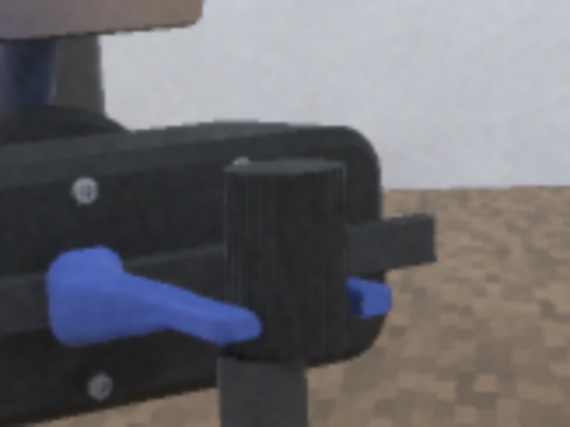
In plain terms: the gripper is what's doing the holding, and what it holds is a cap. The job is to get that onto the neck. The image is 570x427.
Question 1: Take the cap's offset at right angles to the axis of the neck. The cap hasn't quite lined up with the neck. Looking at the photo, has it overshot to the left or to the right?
It has overshot to the right.
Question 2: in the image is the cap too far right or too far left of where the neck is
too far right
